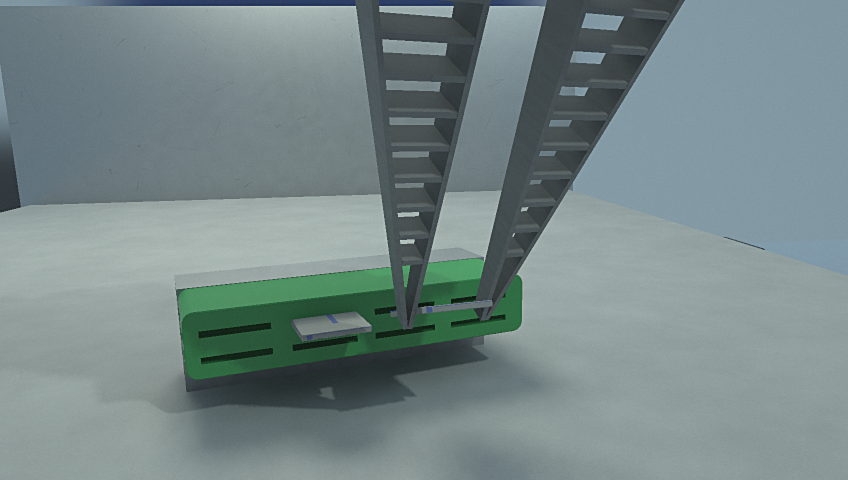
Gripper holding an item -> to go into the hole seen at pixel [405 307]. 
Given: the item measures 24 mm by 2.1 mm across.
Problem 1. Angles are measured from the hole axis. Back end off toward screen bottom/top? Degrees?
Toward screen top, 17°
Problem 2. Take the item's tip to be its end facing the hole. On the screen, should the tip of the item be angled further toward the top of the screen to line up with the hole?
Yes
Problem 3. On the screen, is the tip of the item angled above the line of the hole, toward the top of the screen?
No
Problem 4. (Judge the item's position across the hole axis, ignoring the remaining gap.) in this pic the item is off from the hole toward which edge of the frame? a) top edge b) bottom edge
a
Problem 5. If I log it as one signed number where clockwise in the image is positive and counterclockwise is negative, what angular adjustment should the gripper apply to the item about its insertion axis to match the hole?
-2°
